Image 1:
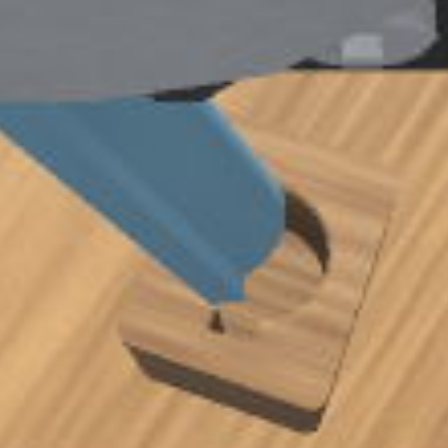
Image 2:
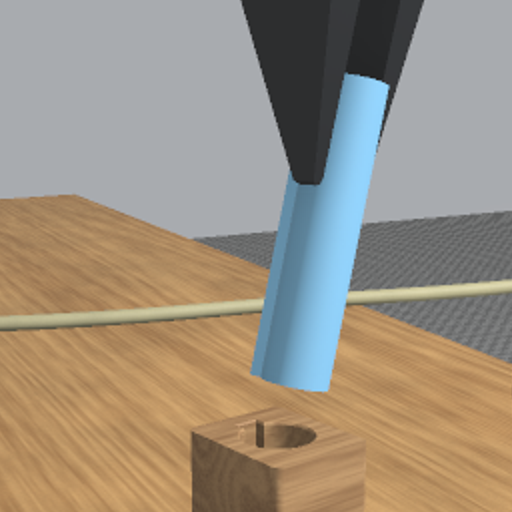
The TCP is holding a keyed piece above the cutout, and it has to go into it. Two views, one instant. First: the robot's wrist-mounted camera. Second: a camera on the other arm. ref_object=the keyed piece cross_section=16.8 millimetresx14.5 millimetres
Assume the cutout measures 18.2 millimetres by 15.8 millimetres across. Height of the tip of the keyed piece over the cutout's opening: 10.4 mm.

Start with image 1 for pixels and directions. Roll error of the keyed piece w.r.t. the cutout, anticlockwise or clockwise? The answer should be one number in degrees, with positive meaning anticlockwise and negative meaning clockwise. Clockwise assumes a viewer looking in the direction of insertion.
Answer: 26
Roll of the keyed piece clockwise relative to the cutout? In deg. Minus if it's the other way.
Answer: -26
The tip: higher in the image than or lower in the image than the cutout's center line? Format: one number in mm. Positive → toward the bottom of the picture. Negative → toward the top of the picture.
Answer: -2
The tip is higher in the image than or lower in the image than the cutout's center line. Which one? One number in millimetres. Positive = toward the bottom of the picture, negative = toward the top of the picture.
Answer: -2
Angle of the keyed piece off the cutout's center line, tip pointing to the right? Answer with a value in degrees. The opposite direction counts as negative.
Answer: 14
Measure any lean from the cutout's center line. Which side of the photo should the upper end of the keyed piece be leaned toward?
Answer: The right.
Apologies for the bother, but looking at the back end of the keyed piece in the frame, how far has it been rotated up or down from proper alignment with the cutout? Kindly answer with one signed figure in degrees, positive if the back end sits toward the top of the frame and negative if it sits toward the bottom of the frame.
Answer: +4°
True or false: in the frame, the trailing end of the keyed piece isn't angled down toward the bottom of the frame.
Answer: True
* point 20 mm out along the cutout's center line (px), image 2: [277, 343]
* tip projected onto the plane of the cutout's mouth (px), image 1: [225, 238]
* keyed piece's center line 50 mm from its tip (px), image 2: [340, 147]
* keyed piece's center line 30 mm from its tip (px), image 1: [126, 120]
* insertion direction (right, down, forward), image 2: [0.01, 0.96, 0.26]
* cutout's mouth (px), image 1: [261, 253]
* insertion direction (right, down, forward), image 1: [0.00, 0.30, 0.95]
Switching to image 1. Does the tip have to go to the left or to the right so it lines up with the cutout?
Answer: right
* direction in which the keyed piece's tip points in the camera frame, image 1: [0.25, 0.36, 0.90]
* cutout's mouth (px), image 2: [277, 435]
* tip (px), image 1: [221, 217]
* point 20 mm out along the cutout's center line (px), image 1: [258, 212]
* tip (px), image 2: [294, 384]
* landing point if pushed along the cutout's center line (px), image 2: [293, 430]
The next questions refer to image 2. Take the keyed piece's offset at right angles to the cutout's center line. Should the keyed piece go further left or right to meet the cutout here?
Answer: left
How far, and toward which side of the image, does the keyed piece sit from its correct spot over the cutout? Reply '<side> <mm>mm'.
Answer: right 4mm
